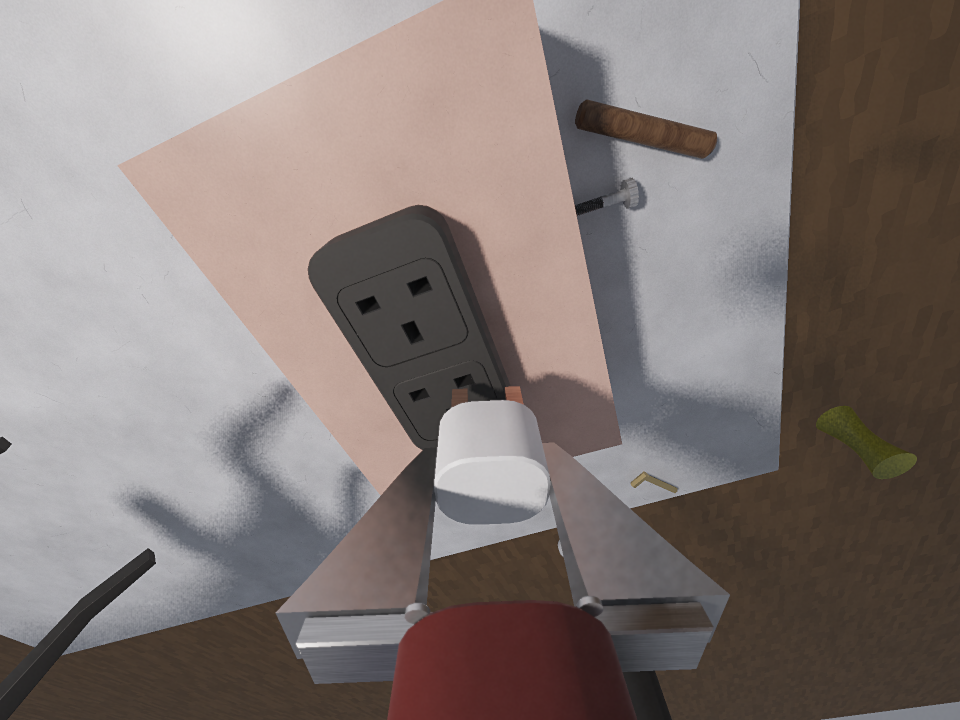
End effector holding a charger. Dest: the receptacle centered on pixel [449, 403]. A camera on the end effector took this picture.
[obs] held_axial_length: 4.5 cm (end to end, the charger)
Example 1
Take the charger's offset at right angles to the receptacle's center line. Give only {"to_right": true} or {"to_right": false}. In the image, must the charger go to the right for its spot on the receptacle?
{"to_right": false}
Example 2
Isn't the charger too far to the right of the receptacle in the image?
Yes
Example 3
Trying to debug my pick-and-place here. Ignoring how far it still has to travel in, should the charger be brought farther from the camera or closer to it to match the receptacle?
Farther
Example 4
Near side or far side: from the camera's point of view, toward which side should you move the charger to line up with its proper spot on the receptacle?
Far side
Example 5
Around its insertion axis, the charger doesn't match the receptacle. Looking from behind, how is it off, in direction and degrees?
Clockwise by 18°
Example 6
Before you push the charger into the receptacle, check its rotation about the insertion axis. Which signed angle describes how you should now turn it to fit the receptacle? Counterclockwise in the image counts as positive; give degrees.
+18°
